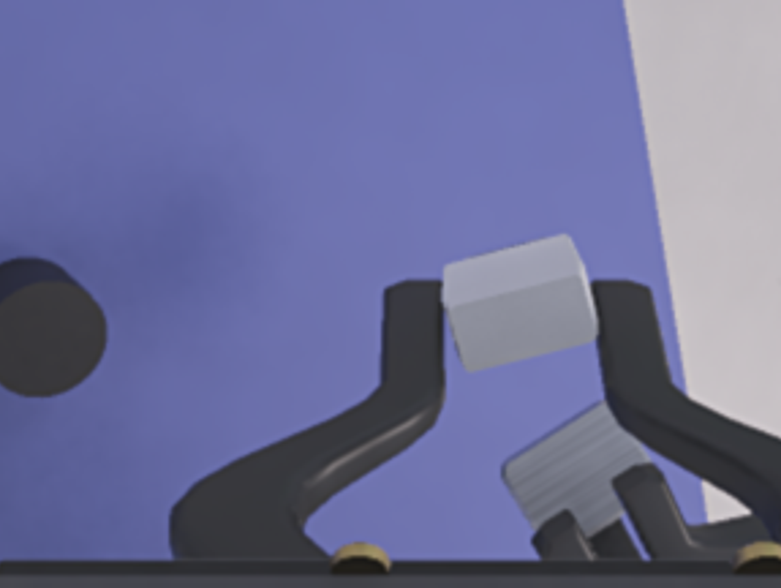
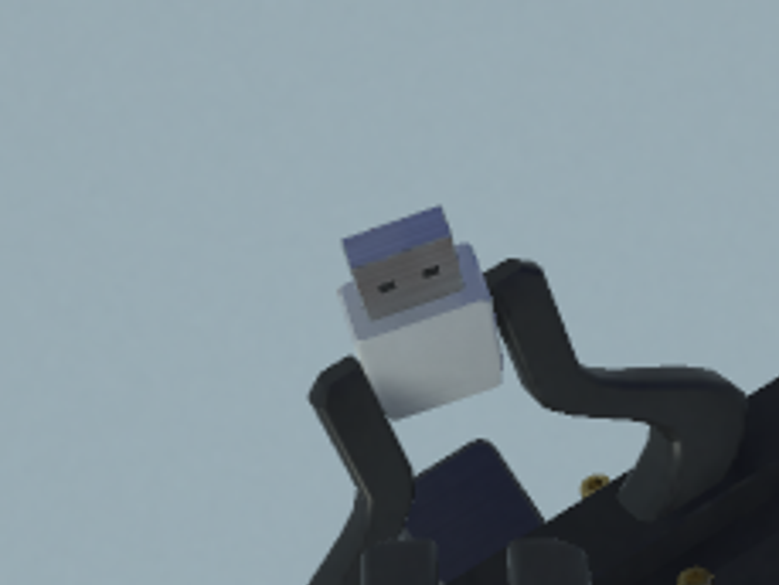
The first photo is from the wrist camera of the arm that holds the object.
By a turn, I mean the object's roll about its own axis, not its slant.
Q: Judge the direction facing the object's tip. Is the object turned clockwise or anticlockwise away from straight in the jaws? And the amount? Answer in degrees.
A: 15° clockwise
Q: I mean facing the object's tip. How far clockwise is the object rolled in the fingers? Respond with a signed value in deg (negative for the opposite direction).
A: 15
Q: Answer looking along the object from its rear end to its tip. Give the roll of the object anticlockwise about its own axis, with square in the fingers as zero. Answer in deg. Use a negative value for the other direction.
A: 15
